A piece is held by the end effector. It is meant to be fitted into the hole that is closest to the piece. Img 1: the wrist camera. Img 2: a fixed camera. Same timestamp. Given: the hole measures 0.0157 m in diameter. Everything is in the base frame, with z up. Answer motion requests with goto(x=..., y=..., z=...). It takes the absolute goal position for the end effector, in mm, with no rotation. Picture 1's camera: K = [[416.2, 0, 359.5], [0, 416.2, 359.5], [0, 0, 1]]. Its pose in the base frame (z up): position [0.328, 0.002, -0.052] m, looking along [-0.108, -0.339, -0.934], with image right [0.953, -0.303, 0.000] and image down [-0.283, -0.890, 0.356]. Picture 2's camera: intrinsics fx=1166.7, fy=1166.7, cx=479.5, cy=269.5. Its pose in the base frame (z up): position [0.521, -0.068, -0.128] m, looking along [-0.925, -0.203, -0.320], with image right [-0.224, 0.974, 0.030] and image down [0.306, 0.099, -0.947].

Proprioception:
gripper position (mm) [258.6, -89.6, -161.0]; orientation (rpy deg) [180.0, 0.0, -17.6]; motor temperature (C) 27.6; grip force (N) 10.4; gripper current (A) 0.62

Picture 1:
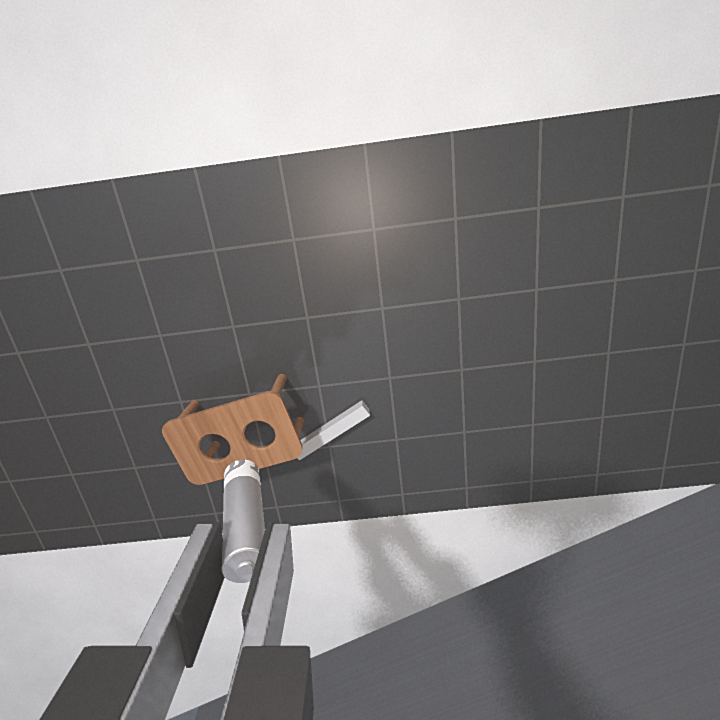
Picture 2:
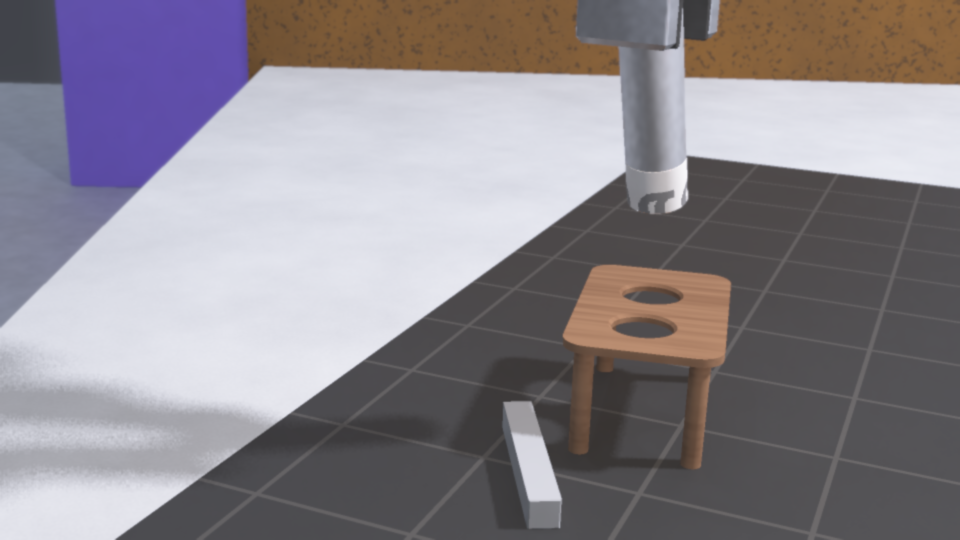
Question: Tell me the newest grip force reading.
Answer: 10.4 N
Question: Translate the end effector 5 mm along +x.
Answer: goto(x=263.6, y=-89.6, z=-161.0)
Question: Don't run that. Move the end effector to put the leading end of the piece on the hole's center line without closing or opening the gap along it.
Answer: goto(x=258.3, y=-90.7, z=-161.0)
